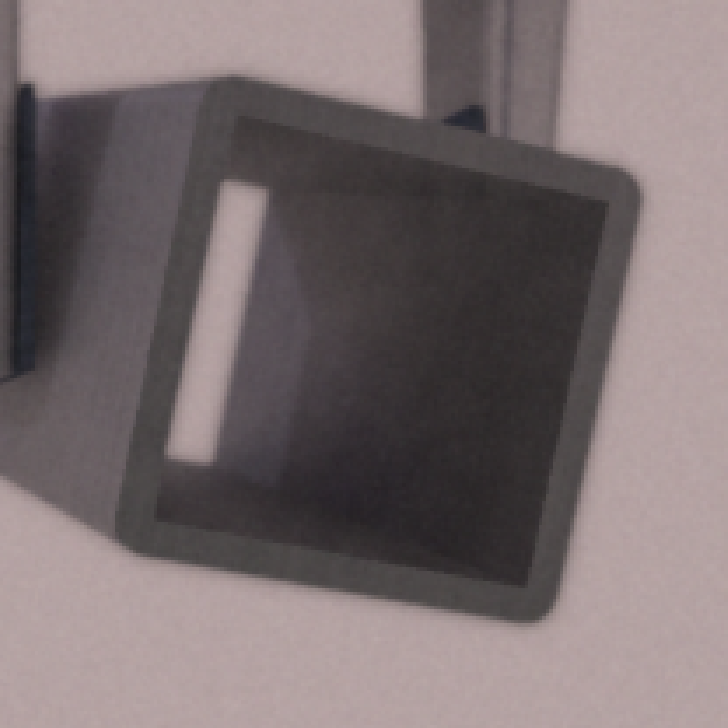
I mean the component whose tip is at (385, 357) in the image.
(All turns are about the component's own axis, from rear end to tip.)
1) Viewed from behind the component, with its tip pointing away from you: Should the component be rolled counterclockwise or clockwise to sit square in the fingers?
clockwise

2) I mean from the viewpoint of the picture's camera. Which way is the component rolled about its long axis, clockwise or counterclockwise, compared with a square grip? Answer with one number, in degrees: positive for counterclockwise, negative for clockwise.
-9.9
